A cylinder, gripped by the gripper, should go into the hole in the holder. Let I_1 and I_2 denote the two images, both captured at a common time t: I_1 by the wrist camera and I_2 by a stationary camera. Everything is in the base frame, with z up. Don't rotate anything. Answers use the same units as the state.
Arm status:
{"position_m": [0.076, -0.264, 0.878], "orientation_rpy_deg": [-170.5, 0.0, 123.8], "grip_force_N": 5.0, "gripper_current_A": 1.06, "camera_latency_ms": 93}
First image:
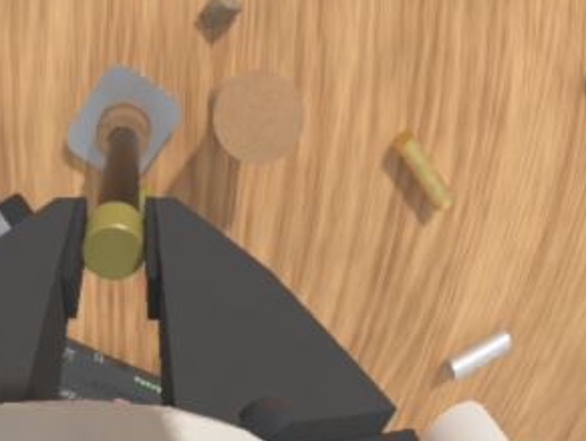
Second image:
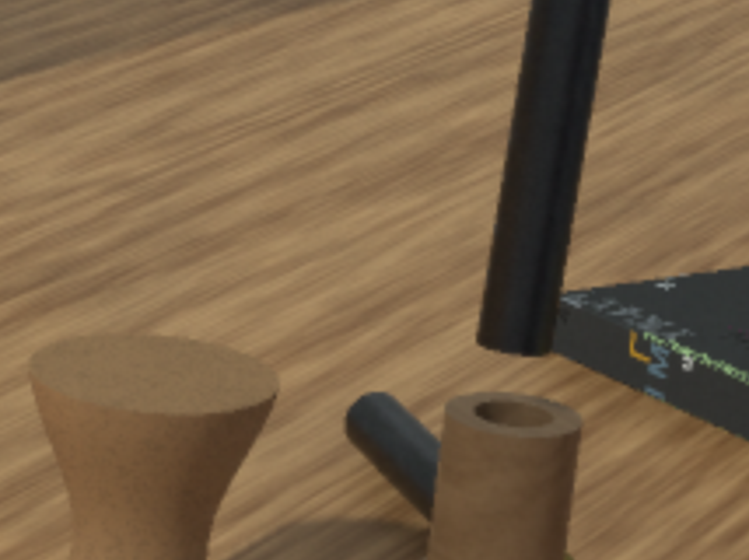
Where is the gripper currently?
[0.076, -0.264, 0.878]
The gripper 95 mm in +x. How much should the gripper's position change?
[0.095, 0.000, 0.000]
